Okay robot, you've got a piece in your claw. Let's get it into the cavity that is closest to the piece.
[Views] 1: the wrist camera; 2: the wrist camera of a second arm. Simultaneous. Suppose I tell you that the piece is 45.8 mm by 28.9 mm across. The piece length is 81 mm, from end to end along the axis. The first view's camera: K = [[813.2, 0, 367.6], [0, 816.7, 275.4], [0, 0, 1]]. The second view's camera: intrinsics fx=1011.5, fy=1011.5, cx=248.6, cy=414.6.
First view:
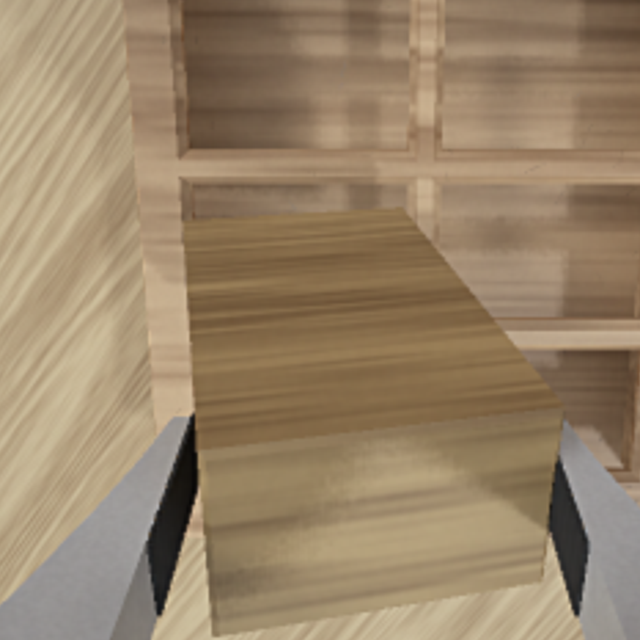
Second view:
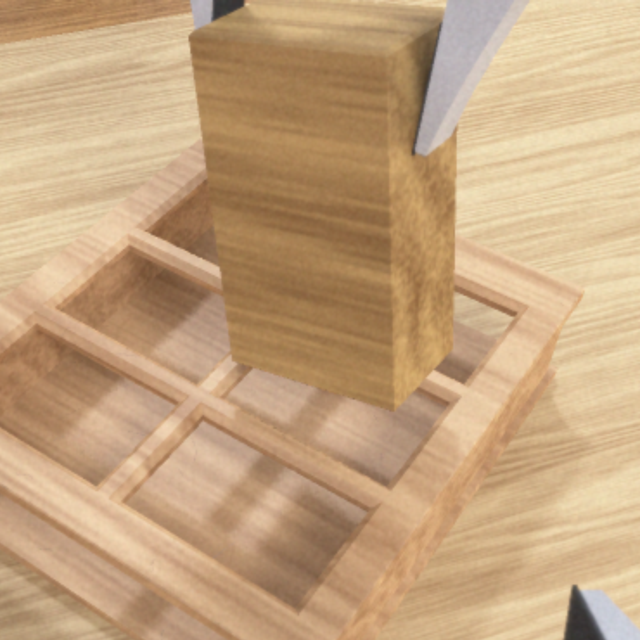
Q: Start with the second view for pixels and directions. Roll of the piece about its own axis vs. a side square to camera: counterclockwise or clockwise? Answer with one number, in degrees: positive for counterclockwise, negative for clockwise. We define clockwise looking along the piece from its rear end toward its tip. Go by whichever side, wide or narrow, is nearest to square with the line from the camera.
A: -33
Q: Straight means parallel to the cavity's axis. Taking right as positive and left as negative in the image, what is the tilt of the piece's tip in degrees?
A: 8°
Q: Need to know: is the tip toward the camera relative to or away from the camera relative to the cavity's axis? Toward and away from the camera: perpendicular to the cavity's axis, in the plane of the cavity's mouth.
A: Away
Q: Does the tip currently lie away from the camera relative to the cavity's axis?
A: Yes
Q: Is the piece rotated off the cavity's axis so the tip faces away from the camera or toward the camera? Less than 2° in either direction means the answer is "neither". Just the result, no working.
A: Toward
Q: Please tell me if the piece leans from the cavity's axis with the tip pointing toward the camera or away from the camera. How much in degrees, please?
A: 13° toward
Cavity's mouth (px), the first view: (300, 255)
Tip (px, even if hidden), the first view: (296, 275)
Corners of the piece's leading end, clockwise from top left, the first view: (187, 222), (396, 210), (393, 323), (196, 341)
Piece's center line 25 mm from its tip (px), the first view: (315, 328)
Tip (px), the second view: (341, 358)
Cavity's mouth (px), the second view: (335, 394)
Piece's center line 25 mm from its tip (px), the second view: (336, 267)
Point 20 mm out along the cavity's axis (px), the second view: (341, 340)
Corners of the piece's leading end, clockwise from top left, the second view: (237, 362), (297, 312), (447, 353), (393, 411)
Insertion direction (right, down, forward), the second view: [0.00, 0.64, 0.77]
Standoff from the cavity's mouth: 12 mm
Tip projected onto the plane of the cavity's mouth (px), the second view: (337, 391)
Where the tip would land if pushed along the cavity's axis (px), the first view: (300, 261)
